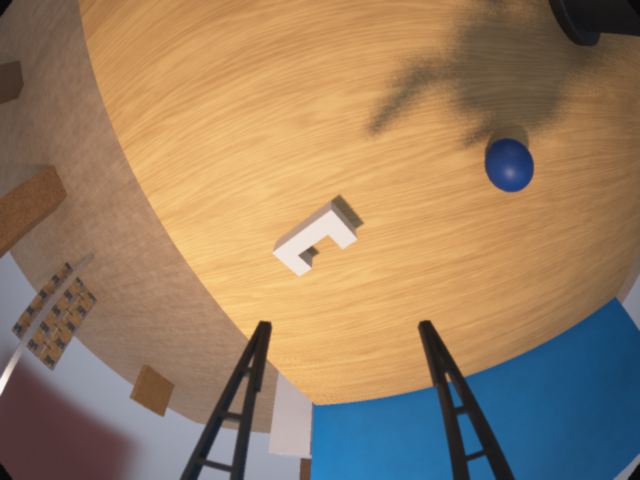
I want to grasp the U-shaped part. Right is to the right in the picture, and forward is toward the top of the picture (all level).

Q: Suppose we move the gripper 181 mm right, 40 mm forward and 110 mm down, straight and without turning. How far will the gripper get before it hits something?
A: About 204 mm
